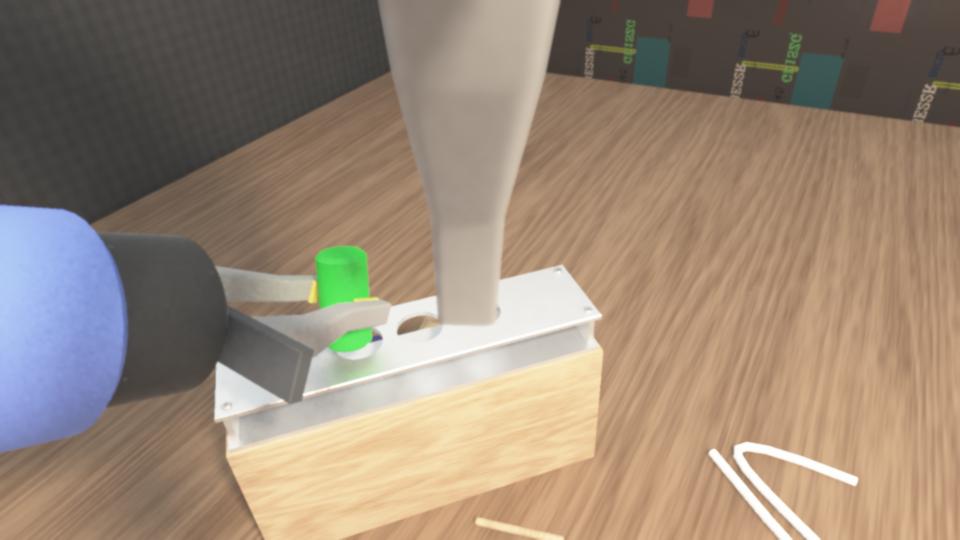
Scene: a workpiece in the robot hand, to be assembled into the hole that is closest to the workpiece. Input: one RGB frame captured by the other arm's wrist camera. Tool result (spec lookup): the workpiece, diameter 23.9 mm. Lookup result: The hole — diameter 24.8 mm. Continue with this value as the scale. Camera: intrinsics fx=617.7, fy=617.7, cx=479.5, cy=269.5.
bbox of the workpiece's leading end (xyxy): [327, 334, 368, 352]
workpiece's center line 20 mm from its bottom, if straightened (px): (340, 312)
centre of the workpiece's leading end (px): (347, 343)
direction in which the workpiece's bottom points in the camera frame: [0.00, 0.94, 0.33]
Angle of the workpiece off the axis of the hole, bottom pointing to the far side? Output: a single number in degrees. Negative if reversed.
-15
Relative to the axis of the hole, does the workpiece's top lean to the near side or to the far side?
far side
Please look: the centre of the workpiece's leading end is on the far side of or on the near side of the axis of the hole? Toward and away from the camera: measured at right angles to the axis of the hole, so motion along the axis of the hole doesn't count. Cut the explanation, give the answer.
near side
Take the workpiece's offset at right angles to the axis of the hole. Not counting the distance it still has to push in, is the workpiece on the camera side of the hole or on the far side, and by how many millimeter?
On the camera side, 4.6 mm.
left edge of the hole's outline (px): (334, 348)
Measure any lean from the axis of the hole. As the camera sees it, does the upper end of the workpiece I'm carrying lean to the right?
Yes
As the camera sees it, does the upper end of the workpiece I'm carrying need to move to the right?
No
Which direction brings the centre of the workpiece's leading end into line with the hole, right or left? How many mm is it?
5.3 mm right
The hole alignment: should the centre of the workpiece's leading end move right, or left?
right
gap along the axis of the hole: 5.2 mm
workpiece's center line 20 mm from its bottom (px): (345, 306)
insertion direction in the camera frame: [0.05, 0.81, 0.59]
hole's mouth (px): (358, 342)
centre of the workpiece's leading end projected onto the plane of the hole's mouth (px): (349, 350)
